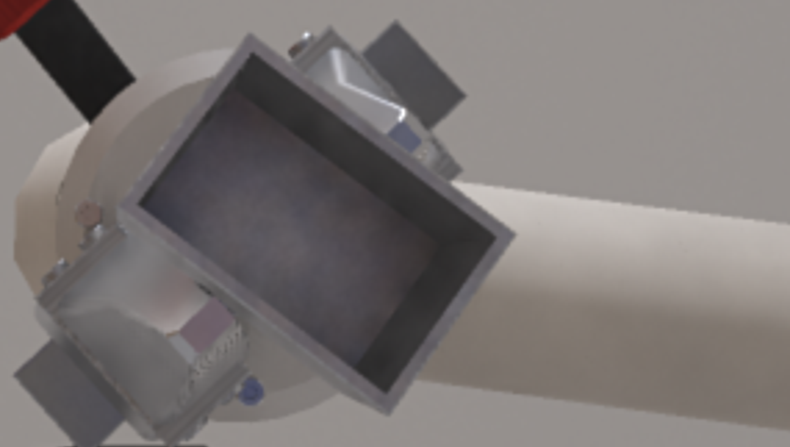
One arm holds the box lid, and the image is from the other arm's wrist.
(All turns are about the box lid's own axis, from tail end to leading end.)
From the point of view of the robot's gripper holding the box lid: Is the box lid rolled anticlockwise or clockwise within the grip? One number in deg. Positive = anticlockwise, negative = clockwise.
-10
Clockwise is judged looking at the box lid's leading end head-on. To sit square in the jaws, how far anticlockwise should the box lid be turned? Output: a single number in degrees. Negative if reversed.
-10
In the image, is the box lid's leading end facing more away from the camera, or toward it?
toward
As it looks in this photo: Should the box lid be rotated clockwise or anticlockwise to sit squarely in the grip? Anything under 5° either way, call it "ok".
clockwise
